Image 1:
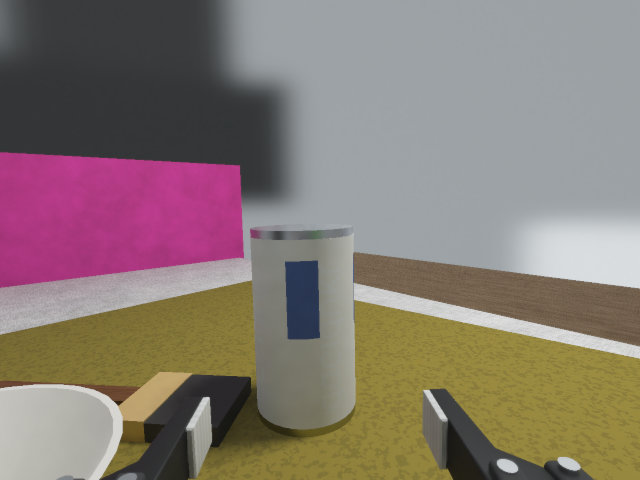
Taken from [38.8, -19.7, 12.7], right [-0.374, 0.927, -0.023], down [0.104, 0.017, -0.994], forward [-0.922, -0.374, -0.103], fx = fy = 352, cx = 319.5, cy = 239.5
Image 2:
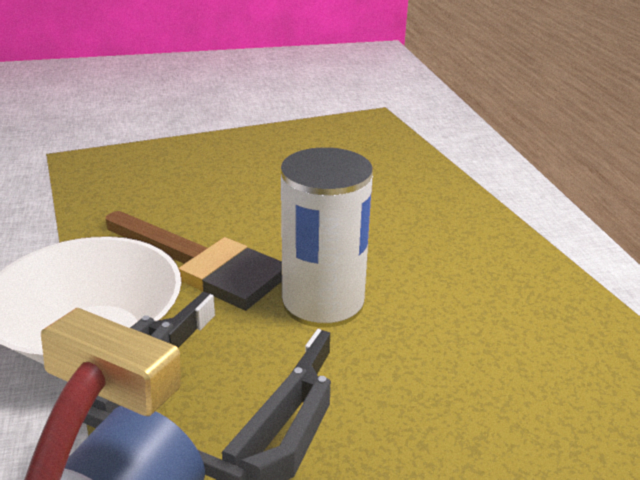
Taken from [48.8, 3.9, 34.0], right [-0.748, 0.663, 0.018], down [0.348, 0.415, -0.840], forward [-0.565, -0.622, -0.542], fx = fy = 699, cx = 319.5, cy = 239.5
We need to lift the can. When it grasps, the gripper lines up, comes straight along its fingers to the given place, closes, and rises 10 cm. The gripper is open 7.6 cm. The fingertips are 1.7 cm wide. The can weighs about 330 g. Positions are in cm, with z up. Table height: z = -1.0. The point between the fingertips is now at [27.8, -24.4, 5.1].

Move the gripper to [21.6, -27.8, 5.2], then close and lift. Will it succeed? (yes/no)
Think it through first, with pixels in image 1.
Open fingertips: [234, 340] and [371, 336]
Their height above the table: 6.2 cm
Way in: clear.
Between the pads: nothing. They close 0.5 cm short of it.
Answer: no

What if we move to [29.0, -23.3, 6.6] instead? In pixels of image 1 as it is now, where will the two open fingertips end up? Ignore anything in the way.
[212, 403] and [455, 395]

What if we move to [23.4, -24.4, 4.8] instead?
[272, 371] and [432, 366]

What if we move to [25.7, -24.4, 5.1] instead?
[243, 390] and [427, 384]
